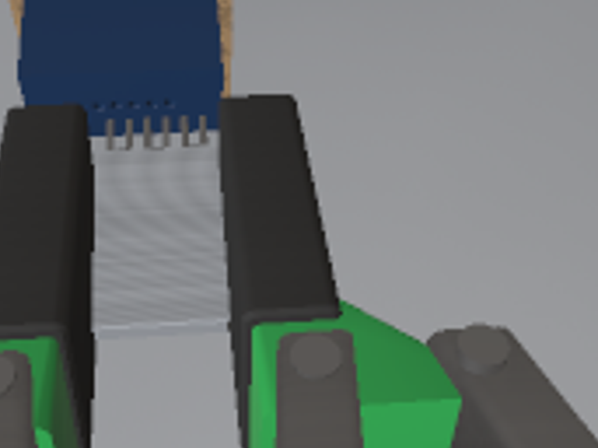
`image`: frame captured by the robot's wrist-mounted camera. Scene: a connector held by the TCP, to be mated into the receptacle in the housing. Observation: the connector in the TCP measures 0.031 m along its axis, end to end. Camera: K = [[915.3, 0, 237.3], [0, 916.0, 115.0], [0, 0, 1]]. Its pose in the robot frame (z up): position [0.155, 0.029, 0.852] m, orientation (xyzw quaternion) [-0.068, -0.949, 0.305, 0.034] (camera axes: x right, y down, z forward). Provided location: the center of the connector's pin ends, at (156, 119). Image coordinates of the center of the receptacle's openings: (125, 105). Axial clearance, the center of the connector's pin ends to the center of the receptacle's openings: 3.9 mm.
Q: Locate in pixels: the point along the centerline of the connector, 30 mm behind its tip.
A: (162, 322)
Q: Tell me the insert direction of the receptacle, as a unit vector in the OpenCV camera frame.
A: [-0.08, -0.81, 0.58]
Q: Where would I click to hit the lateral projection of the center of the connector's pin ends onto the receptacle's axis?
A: (125, 127)
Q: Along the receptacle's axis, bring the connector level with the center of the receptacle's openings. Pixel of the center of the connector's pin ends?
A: (155, 96)
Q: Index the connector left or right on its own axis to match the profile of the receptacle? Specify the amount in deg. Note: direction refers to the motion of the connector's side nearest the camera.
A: 0°
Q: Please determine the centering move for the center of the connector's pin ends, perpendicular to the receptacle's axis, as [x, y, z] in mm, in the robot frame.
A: [4.4, -0.3, -1.6]
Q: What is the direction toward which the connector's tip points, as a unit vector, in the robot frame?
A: [-0.08, -1.00, 0.00]
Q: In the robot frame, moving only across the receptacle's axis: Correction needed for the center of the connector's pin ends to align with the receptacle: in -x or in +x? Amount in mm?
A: +x, 4.4 mm
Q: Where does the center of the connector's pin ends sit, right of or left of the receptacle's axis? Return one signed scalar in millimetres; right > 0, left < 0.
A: 4.4
